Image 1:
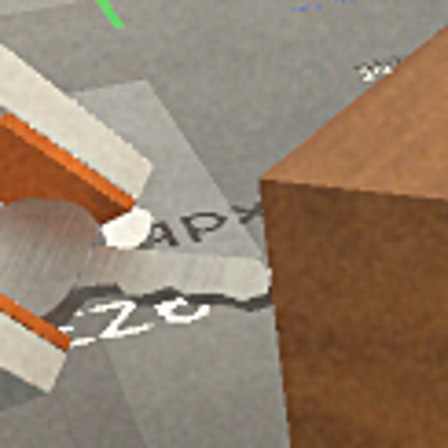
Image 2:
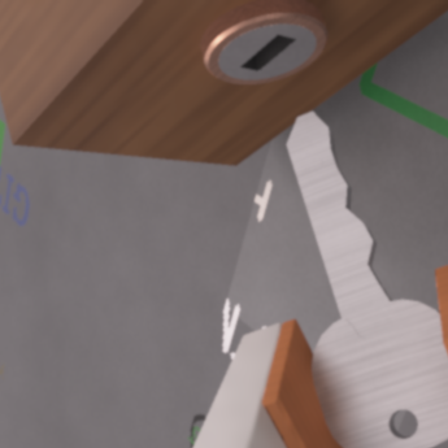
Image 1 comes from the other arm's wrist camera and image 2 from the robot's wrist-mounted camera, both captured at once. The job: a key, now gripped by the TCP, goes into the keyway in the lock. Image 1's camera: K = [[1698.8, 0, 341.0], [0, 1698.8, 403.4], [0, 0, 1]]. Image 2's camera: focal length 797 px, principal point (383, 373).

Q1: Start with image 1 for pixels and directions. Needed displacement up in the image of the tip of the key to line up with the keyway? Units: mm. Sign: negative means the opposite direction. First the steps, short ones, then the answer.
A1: Tip at (273, 291), keyway at (323, 265)
Gap along the axis ≈ 8.2 mm
Pushed straight in, it lands at (330, 300)
Its miss has a component of 33.4 px down in the image
Scale that way ≈ 8.0 px/mm
Offset = 33.4 / 8.0 = 4.2 mm
Final answer: 4.2
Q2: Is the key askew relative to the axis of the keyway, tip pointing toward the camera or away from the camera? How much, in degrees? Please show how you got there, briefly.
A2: Tip at (273, 291)
30 mm back along its center line: (80, 272)
If it were straight, that would be at (78, 264)
The difference has a component of 2.9 px away from the camera
At about 4.16 px/mm, that's 2.9 / 4.16 = 0.7 mm
Its rear end leans asin(0.7 / 30) = 1° that way, so its tip points toward the camera
Final answer: Toward, 1°
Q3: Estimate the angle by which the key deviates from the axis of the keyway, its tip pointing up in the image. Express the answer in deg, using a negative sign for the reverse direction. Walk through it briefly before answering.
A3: Tip at (273, 291)
30 mm back along its center line: (80, 272)
If it were straight, that would be at (78, 264)
The difference has a component of 8.1 px down in the image
At about 7.37 px/mm, that's 8.1 / 7.37 = 1.1 mm
Its rear end leans asin(1.1 / 30) = 2° that way, so its tip points up in the image
Final answer: 2
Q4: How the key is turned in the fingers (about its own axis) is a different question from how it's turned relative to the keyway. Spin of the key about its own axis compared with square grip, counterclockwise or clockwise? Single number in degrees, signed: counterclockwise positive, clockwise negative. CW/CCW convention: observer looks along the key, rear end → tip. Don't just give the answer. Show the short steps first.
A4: Across its tip, its midline runs from (270, 299) to (276, 284)
Square in the fingers, that would run from (270, 299) to (276, 284)
So it's rolled about 0°
Final answer: 0
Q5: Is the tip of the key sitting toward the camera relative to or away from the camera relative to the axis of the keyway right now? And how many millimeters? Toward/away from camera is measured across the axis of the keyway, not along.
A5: Away, 3.3 mm
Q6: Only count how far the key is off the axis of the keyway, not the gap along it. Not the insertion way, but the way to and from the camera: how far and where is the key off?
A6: 3.3 mm too far from the camera
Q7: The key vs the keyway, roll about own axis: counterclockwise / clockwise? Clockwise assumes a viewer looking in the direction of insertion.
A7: Clockwise
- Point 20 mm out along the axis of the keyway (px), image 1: (185, 247)
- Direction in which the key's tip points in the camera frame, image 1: [0.89, 0.12, -0.44]
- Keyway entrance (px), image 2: (267, 53)
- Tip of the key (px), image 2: (307, 117)
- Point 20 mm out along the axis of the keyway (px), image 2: (307, 191)
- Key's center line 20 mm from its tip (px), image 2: (350, 251)
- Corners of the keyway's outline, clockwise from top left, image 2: (239, 66), (277, 34), (296, 39), (258, 71)
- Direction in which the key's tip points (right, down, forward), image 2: [-0.30, -0.95, 0.05]
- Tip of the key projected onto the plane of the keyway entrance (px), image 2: (292, 63)
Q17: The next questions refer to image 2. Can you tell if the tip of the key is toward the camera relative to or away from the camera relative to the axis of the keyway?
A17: Away
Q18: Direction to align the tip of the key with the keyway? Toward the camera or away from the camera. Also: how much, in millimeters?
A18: Toward, 4.5 mm
